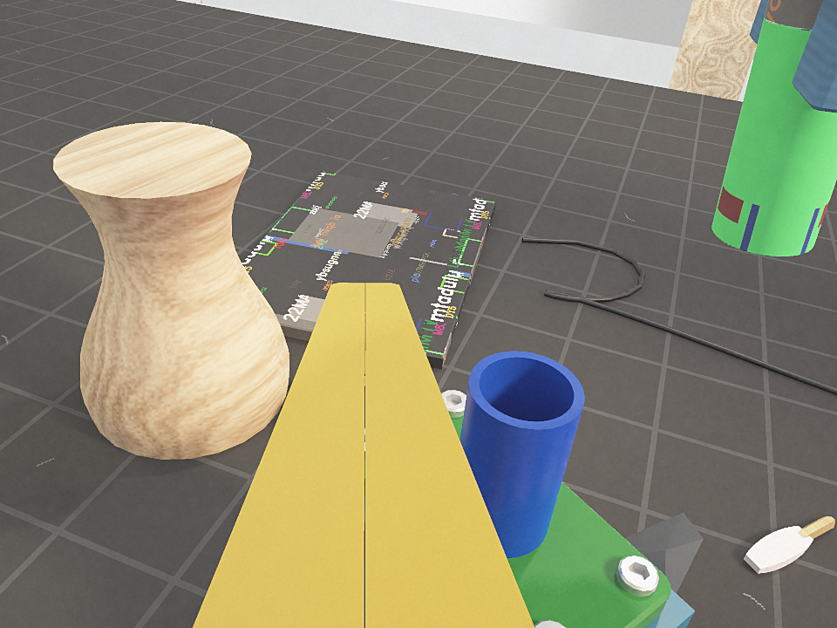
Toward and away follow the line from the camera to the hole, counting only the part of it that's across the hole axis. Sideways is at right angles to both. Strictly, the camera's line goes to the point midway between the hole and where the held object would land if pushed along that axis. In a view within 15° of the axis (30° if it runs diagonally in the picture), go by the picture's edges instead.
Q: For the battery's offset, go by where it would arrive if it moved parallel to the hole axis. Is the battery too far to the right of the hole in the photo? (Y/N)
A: Y
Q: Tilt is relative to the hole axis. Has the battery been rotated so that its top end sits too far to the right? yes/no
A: no
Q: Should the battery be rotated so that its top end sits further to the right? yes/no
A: yes
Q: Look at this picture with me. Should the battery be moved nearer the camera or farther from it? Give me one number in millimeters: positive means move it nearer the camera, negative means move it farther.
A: +21.7 mm
